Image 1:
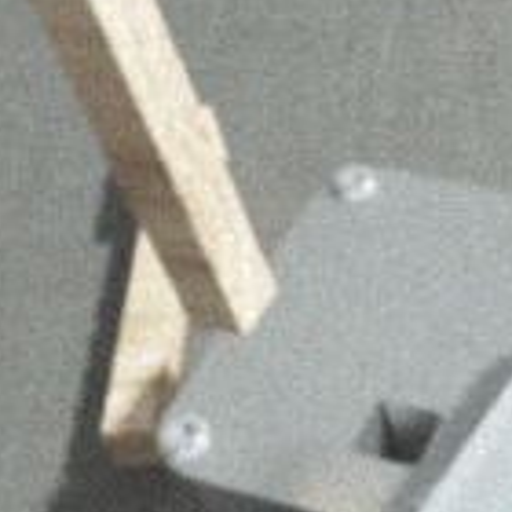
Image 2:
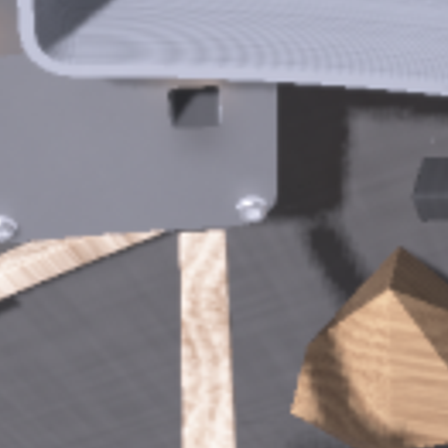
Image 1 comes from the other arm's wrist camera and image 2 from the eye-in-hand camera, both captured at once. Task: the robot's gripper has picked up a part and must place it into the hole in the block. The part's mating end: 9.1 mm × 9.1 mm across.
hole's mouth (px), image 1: (397, 432)
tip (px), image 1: (232, 306)
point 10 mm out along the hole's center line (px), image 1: (385, 385)
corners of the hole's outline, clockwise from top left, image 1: (379, 397), (445, 414), (415, 469), (348, 451)
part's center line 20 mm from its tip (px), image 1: (177, 188)
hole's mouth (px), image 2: (195, 107)
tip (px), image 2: (204, 246)
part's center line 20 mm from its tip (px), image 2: (206, 327)
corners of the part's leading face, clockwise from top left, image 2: (179, 233), (225, 230), (227, 259), (183, 261)
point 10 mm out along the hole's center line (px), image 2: (196, 138)
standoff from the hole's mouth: 18.9 mm
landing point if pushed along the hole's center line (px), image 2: (201, 185)
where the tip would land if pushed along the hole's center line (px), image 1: (265, 399)
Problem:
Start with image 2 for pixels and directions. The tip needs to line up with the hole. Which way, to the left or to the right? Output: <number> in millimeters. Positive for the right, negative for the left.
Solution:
-0.9
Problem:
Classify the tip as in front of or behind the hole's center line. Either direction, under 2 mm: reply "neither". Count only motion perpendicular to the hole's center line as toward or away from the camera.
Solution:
behind
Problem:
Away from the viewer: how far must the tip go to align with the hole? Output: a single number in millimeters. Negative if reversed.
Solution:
-20.9
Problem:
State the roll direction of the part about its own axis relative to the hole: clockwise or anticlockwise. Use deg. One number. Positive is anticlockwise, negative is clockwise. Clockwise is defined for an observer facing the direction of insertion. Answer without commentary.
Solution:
0
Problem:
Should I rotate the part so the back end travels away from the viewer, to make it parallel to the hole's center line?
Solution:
no
